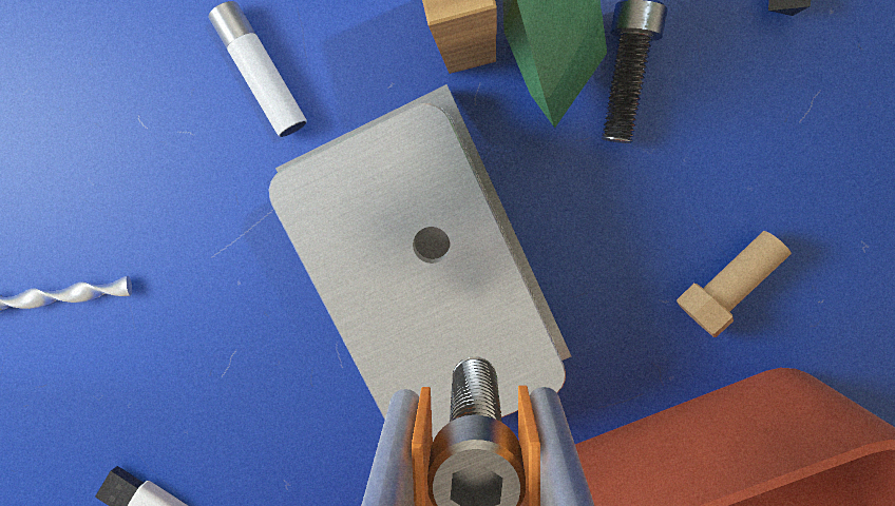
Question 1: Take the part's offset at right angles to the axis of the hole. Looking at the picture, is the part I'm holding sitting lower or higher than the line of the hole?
lower

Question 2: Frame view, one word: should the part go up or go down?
up

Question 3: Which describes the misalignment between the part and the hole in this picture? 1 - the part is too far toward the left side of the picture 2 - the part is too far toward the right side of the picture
2
